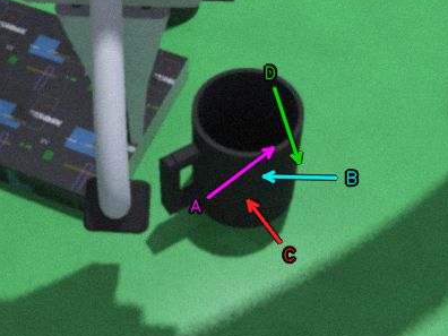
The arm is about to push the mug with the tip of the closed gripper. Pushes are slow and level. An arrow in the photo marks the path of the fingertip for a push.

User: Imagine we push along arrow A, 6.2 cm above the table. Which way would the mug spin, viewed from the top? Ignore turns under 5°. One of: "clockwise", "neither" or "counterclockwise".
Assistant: counterclockwise
